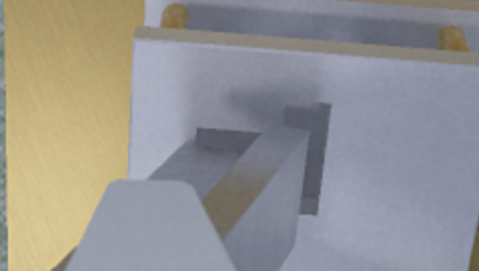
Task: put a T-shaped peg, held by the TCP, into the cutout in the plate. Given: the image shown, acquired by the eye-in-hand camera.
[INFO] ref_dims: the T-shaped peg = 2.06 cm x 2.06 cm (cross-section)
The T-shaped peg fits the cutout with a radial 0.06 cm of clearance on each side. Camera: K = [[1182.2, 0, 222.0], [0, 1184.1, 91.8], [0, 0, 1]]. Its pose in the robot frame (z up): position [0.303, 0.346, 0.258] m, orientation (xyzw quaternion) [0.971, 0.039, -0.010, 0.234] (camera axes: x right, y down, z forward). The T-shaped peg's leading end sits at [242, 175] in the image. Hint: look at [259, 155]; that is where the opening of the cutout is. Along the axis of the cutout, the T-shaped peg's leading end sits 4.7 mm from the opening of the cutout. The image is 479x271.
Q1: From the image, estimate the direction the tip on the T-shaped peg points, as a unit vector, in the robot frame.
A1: [0.31, -0.11, -0.95]

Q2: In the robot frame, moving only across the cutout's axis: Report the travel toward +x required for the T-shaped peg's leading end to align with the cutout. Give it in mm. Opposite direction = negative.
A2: 2.7

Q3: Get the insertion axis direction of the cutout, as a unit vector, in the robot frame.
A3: [0.00, 0.00, -1.00]

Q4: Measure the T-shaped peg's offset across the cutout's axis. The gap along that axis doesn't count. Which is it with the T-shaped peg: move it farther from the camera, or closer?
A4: Move it closer to the camera, 1.2 mm.

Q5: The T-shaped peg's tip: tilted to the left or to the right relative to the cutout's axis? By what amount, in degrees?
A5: 17° right

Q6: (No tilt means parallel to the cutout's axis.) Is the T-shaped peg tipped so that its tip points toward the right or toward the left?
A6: Its tip points toward the right.

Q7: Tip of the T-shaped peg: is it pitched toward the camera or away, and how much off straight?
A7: Away, 8°

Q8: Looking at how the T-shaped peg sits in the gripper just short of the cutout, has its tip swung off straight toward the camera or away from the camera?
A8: Its tip has swung 8° away from the camera.

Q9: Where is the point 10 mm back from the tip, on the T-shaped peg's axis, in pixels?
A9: [222, 199]

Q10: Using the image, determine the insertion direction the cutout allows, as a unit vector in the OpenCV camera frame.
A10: [0.04, -0.45, 0.89]

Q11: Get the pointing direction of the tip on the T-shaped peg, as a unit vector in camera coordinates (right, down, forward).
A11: [0.33, -0.31, 0.89]

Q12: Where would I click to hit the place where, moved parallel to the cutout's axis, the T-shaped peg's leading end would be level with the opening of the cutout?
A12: [242, 161]
